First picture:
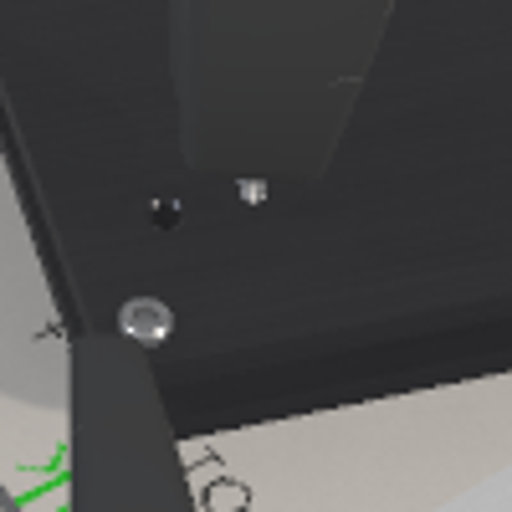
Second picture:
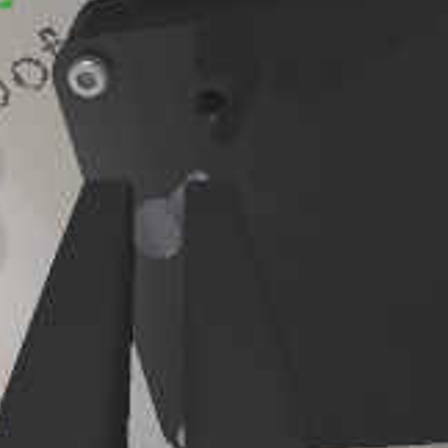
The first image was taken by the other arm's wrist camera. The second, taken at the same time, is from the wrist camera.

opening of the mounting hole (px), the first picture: x=165, y=214
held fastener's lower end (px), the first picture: x=253, y=192
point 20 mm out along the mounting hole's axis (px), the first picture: x=172, y=81
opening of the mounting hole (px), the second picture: x=211, y=104
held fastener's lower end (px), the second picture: x=199, y=181
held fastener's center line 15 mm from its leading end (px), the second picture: x=158, y=228
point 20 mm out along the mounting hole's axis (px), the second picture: x=189, y=186
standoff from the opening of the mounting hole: 4 mm
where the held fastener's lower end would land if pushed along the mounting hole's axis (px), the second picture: x=204, y=164
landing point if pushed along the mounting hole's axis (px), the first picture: x=251, y=219
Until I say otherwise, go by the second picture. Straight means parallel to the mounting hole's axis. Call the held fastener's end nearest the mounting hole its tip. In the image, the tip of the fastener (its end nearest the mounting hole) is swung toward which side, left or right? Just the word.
right
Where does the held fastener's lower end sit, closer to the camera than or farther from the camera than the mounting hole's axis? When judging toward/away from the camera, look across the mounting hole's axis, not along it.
farther
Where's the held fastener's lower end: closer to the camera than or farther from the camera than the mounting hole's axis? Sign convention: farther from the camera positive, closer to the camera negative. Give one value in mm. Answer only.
10
